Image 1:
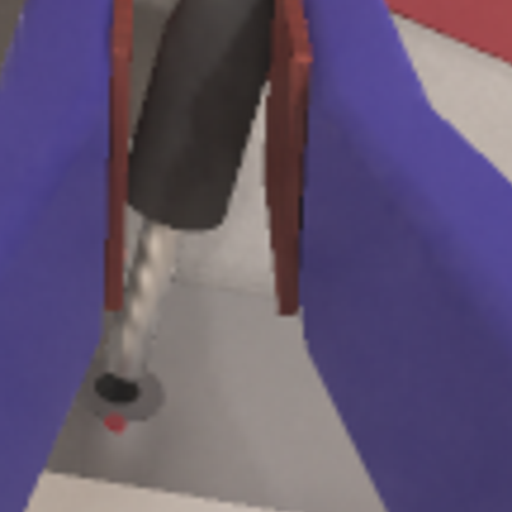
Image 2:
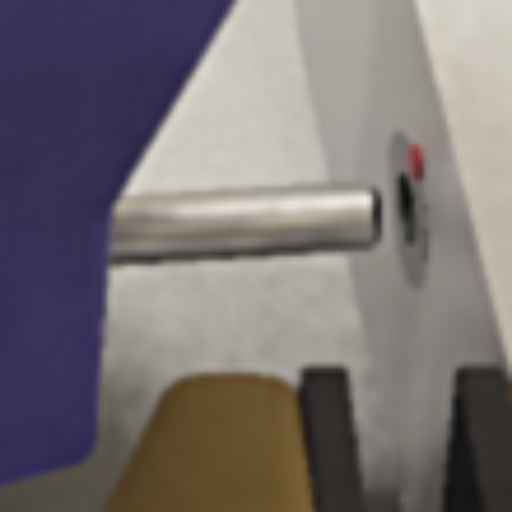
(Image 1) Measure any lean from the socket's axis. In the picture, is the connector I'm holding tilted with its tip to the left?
Yes
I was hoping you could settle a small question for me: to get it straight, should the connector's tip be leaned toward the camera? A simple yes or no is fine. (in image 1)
No
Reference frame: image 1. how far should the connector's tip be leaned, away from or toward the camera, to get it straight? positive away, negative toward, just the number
+2°
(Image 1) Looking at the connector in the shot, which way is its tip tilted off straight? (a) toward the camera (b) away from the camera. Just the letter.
a
